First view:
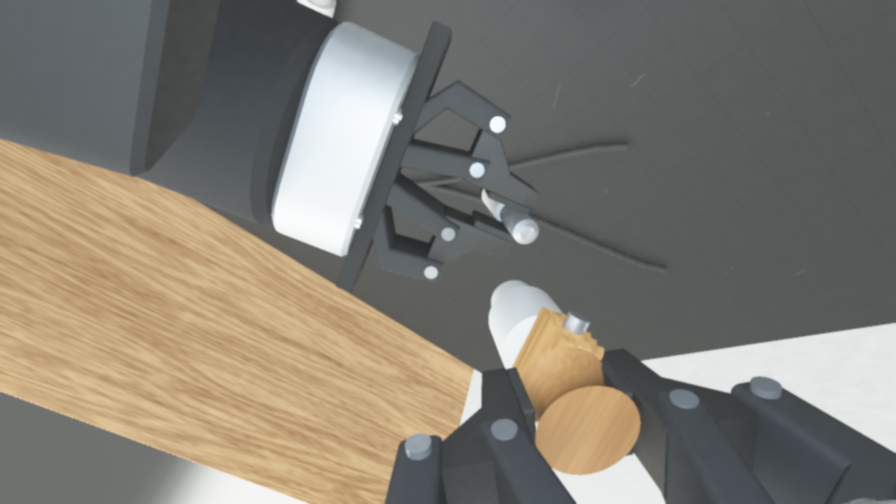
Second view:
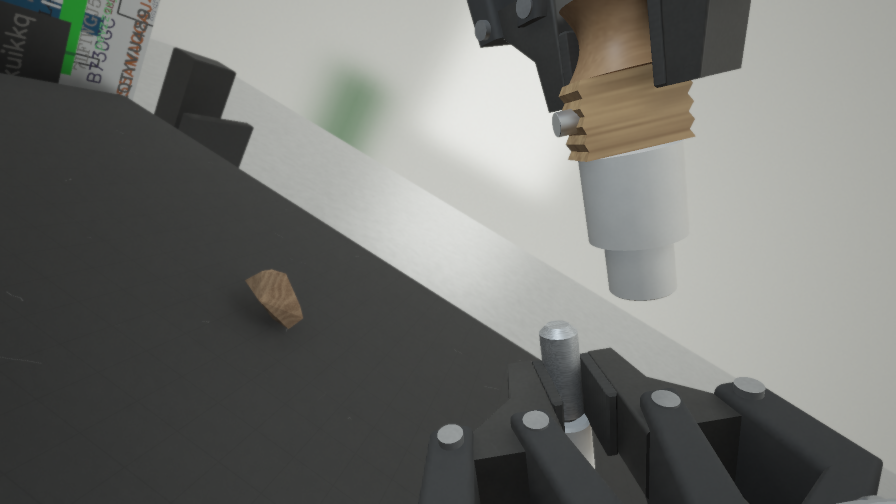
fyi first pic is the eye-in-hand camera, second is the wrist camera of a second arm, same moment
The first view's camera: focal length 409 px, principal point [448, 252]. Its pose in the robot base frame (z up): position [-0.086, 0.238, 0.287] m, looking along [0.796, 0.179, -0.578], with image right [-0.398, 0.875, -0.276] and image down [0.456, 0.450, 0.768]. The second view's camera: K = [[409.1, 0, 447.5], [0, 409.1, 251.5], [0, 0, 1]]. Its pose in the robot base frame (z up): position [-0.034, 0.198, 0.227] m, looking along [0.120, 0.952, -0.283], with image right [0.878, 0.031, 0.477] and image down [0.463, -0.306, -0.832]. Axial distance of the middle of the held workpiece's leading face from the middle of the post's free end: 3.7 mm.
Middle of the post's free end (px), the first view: [527, 233]
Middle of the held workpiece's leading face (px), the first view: [512, 300]
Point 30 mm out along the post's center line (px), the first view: [562, 274]
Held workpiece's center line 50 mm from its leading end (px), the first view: [565, 393]
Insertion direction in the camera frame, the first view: [-0.12, -0.38, 0.92]
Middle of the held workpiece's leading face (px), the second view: [642, 288]
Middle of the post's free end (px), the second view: [557, 324]
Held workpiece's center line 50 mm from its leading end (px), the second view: [619, 61]
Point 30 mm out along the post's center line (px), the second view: [543, 190]
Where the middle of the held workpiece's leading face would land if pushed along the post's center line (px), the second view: [643, 302]
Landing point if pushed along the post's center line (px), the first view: [509, 295]
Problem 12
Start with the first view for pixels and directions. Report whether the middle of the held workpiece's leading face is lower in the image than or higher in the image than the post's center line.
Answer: Lower
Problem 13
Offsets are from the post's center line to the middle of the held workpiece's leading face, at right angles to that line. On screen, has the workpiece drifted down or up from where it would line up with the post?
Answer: Down
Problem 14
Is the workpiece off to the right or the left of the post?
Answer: It's off to the left.
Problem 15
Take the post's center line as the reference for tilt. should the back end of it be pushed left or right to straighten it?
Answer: right
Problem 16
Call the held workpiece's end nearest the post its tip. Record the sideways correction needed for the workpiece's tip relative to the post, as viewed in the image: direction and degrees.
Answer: Left, 2°
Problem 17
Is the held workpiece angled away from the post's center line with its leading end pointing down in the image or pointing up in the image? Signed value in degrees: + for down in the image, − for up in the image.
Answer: 6
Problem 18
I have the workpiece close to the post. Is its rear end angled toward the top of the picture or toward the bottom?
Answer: Top
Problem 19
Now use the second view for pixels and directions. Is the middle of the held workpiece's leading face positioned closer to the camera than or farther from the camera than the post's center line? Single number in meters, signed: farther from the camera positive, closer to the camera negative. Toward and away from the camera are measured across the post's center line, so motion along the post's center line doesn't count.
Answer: 0.012
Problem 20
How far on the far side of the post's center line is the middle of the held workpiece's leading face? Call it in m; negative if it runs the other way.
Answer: 0.012
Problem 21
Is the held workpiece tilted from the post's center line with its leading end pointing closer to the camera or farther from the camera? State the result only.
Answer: Farther
